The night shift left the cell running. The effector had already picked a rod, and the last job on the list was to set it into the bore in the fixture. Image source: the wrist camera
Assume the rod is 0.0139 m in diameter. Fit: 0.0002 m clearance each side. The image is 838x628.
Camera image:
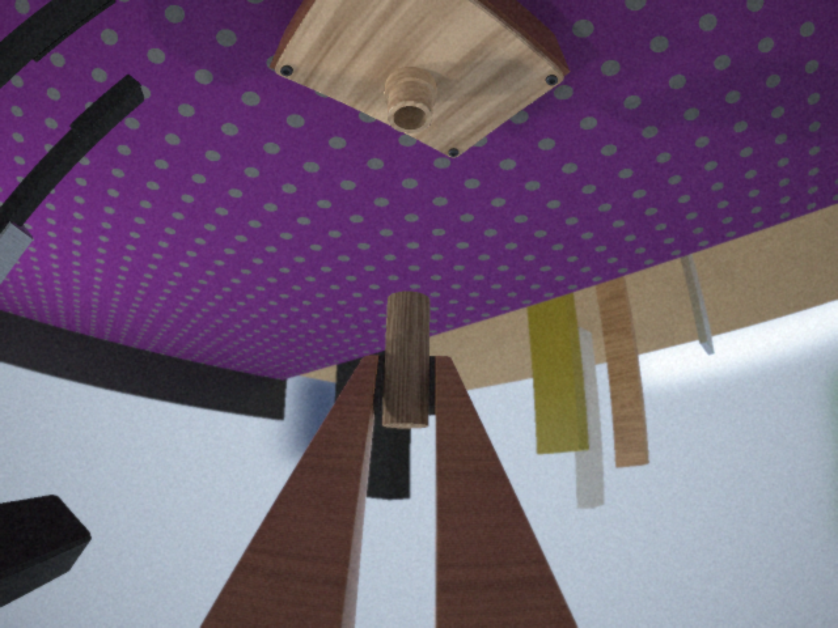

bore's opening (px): [410, 118]
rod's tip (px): [408, 300]
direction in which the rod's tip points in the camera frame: [0.01, -0.93, 0.37]
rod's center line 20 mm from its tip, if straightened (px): [408, 359]
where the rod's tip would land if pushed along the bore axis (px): [411, 119]
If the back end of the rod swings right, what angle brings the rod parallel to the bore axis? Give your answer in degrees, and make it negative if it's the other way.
1
